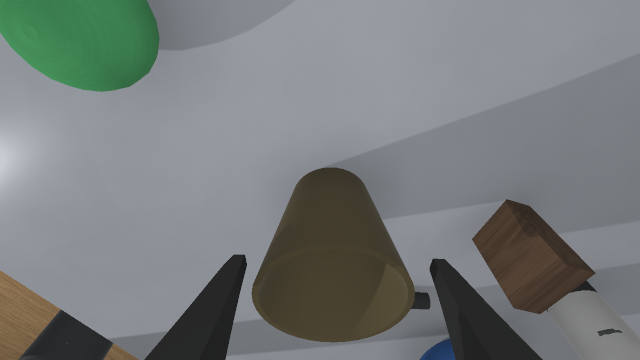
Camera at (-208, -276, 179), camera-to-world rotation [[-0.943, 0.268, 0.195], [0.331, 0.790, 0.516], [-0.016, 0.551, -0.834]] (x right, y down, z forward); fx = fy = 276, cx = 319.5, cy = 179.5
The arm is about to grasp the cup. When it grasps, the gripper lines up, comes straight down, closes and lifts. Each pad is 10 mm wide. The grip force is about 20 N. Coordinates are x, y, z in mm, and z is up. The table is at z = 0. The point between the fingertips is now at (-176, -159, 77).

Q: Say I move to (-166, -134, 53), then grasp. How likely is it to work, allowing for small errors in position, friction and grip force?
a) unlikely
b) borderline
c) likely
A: c

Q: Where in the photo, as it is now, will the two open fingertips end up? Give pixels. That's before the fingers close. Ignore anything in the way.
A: (258, 258) and (409, 261)
